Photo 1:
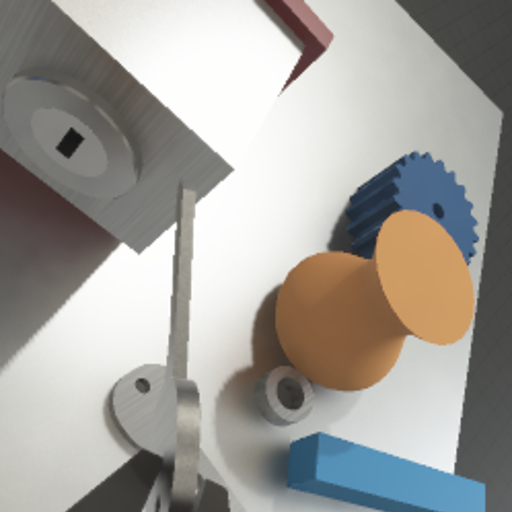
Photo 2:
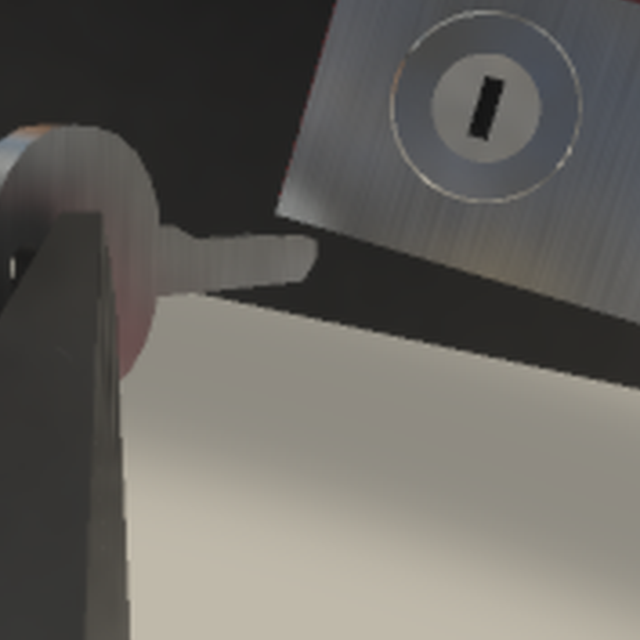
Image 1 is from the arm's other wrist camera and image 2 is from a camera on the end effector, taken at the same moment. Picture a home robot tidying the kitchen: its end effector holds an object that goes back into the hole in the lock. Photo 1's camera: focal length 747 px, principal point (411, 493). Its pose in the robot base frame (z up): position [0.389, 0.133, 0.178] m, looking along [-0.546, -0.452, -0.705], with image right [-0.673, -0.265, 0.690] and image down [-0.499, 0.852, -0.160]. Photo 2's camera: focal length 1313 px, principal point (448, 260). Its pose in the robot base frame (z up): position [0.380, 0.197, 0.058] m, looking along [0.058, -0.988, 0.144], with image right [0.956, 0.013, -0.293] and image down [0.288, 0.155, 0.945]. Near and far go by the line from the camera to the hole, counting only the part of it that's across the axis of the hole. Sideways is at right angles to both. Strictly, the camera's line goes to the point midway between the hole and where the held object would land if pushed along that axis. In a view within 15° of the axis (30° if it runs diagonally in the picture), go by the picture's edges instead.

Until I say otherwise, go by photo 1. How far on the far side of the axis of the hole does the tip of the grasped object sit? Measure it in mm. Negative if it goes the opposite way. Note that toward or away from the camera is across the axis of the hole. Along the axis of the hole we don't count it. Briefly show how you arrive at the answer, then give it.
Tip at (185, 184), hole at (69, 143)
Gap along the axis ≈ 8.0 mm
Pushed straight in, it lands at (206, 150)
Its miss has a component of 79.7 px closer to the camera
Scale that way ≈ 4.1 px/mm
Offset = 79.7 / 4.1 = 19.4 mm
Answer: -19.4

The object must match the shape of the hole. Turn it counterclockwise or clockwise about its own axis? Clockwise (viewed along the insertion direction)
Clockwise

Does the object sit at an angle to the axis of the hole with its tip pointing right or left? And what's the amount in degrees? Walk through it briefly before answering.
Tip at (185, 184)
30 mm back along its center line: (175, 373)
If it were straight, that would be at (94, 335)
The difference has a component of 89.9 px right
At about 7.84 px/mm, that's 89.9 / 7.84 = 11.5 mm
Its rear end leans asin(11.5 / 30) = 23° that way, so its tip points left
Answer: 23° left

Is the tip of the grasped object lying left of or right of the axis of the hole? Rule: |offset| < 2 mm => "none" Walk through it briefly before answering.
Tip at (185, 184), hole at (69, 143)
Gap along the axis ≈ 8.0 mm
Pushed straight in, it lands at (206, 150)
Its miss has a component of 117.4 px right
Scale that way ≈ 7.23 px/mm
Offset = 117.4 / 7.23 = 16.2 mm
Answer: Right

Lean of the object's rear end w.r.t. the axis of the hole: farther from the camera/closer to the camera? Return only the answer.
Farther
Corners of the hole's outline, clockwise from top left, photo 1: (71, 126), (85, 138), (68, 159), (55, 148)
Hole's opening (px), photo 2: (486, 108)
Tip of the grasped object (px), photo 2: (308, 249)
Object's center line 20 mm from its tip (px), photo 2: (215, 255)
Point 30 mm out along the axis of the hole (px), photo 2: (499, 121)
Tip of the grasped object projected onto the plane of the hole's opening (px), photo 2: (314, 239)
